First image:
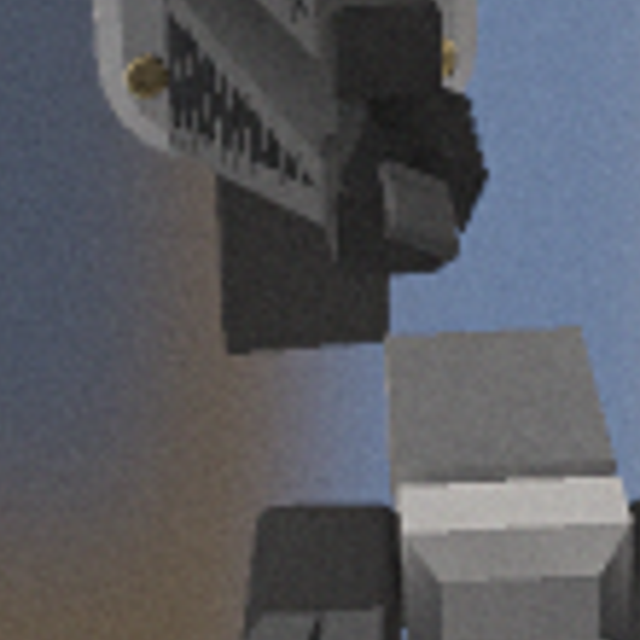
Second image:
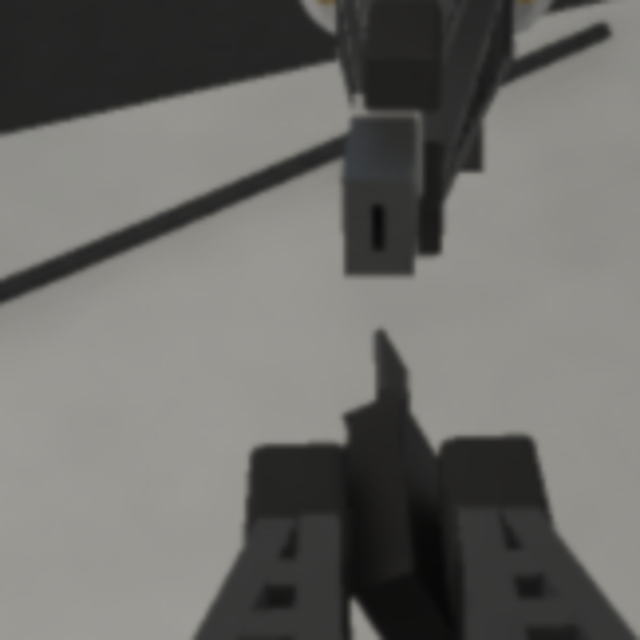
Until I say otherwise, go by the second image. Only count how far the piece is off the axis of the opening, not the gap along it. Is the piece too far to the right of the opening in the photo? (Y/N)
Y

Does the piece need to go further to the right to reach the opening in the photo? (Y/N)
N

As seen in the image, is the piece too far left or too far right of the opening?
Too far right

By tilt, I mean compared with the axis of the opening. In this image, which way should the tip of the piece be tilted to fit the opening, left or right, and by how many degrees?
Right, 5 degrees

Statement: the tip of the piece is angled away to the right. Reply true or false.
false

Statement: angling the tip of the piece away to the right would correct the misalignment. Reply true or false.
true

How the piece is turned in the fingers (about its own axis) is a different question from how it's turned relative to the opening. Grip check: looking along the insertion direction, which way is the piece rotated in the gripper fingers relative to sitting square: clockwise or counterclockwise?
Counterclockwise

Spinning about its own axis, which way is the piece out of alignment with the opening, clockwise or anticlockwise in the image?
It's out anticlockwise.

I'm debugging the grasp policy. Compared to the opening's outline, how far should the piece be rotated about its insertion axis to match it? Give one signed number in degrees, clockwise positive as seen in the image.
25°

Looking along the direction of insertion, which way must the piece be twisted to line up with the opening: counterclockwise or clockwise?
clockwise

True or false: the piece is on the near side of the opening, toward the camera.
True

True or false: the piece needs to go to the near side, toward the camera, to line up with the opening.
False
